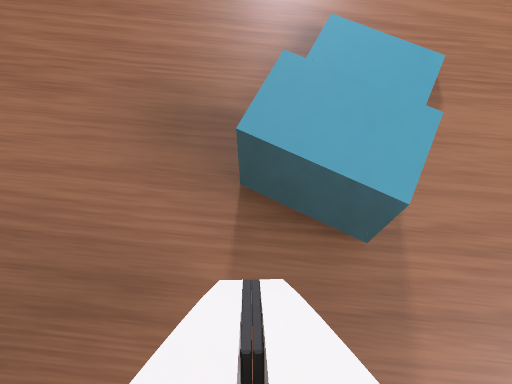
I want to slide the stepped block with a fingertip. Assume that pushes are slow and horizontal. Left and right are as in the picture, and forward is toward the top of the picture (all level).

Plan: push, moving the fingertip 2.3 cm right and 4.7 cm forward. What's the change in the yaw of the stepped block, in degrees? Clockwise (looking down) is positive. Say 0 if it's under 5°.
0
